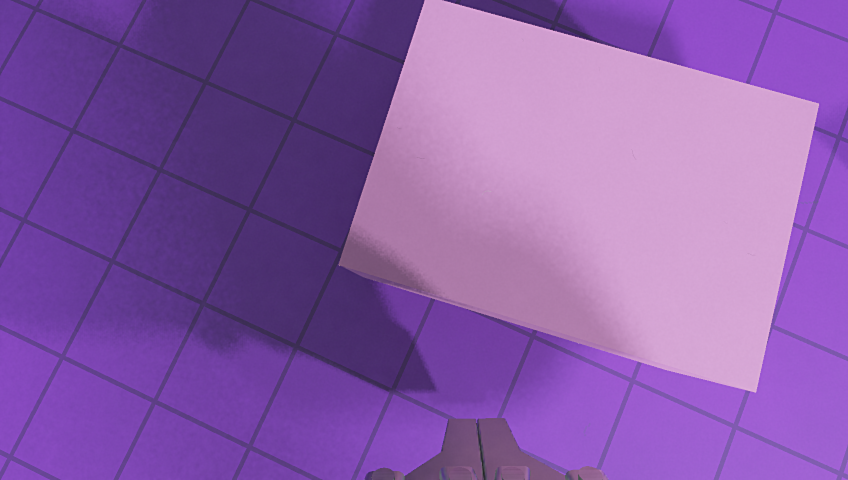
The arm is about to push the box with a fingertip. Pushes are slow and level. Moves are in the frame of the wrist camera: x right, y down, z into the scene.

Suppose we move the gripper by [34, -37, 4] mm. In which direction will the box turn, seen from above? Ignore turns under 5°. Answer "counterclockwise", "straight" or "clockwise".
counterclockwise

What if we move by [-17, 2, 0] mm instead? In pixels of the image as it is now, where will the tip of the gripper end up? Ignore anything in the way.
[406, 444]
